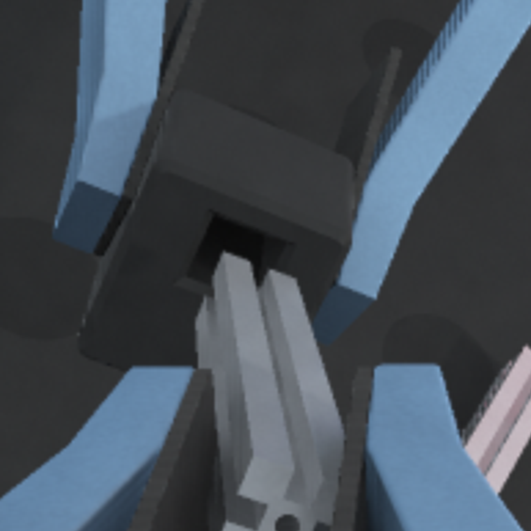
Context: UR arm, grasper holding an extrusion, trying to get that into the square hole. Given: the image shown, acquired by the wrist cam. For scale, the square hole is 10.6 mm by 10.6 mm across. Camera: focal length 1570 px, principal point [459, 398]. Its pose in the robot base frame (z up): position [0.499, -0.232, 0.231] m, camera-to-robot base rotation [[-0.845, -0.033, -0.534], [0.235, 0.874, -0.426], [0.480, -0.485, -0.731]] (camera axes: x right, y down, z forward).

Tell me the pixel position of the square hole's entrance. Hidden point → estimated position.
[234, 264]
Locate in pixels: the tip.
[245, 300]
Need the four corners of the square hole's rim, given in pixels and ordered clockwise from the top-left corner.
[212, 218], [286, 248], [256, 308], [184, 280]
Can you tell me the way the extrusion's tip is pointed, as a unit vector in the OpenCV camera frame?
[-0.17, -0.31, 0.93]
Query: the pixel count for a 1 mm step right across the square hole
7.4
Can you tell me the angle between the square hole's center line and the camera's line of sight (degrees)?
30.4°
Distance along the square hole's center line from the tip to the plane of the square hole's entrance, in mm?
11.6 mm
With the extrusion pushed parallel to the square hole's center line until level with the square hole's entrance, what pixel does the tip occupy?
[251, 255]
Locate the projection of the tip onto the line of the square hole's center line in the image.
[228, 308]
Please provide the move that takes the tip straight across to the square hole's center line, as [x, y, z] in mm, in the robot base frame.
[1.6, 0.2, -2.1]
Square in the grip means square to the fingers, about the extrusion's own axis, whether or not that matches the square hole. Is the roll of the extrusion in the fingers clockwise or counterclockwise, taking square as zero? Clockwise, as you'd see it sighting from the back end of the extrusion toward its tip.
Clockwise
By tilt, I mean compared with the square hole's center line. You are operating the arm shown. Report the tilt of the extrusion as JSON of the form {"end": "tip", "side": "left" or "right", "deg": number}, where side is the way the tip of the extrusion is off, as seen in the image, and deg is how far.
{"end": "tip", "side": "left", "deg": 4.3}
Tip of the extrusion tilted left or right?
Left
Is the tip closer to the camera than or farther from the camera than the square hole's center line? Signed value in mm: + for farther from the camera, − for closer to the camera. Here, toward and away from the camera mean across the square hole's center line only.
-1.7
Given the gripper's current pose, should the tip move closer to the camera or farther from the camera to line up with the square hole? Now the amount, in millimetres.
Farther, 1.7 mm
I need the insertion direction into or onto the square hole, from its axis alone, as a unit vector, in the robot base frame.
[-0.38, -0.86, -0.34]
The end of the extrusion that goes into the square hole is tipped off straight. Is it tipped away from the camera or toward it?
away
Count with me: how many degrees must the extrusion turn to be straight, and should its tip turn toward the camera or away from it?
17.5 degrees, toward the camera.
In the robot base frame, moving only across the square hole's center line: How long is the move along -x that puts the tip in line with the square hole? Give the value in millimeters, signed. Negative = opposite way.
-1.6
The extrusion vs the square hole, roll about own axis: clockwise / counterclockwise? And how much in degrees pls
Counterclockwise, 1.3°
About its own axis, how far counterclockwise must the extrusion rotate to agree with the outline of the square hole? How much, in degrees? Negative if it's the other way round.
-1.3
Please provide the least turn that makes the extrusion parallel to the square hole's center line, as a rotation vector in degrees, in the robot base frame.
[-17, 7, 1]
